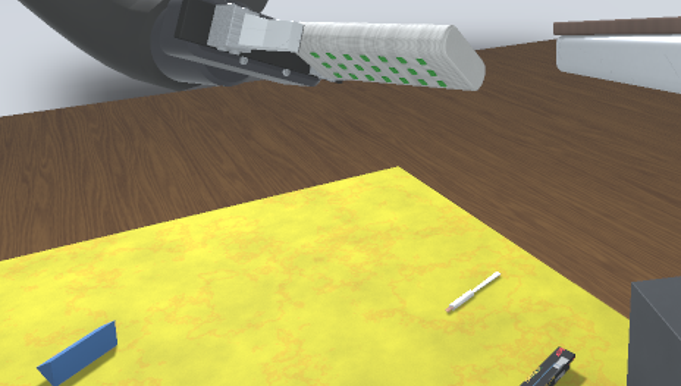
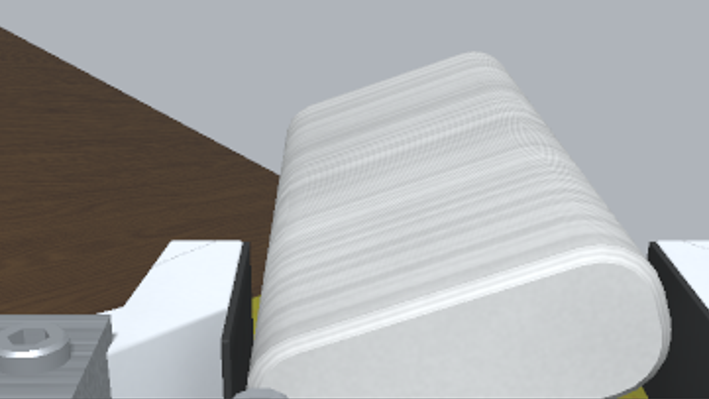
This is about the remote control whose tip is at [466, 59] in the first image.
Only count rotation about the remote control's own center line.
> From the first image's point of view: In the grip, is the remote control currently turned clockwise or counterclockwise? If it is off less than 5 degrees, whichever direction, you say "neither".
clockwise
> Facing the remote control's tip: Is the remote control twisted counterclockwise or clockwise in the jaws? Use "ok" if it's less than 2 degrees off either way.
clockwise
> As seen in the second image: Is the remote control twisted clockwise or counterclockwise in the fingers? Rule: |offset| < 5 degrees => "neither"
counterclockwise
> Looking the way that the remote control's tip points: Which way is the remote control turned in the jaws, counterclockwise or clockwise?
counterclockwise
